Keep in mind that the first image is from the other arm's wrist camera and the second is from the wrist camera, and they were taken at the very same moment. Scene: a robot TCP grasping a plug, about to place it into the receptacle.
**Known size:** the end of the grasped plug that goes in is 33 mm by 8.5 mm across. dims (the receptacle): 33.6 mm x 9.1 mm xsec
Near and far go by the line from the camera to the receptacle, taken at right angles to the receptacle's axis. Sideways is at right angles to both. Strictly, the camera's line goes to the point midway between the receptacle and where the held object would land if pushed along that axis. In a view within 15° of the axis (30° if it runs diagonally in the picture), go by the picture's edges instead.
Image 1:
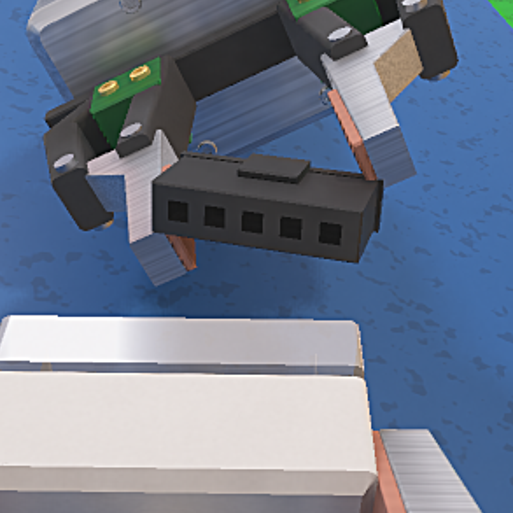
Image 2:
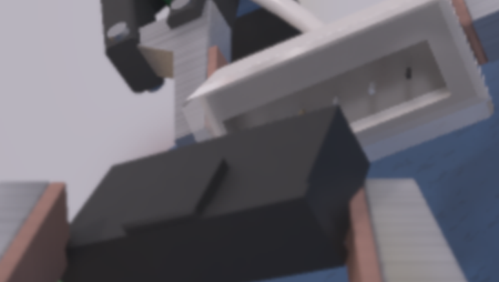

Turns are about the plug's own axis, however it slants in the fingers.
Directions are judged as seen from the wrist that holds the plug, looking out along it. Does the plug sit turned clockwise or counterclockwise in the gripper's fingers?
Counterclockwise

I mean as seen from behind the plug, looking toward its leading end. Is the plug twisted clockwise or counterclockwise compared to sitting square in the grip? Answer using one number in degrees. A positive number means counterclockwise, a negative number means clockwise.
27.7

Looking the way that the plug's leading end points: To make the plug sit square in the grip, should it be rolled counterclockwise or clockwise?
Clockwise

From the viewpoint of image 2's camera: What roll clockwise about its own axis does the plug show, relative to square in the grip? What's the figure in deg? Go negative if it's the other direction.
-27.7

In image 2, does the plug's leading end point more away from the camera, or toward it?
Away
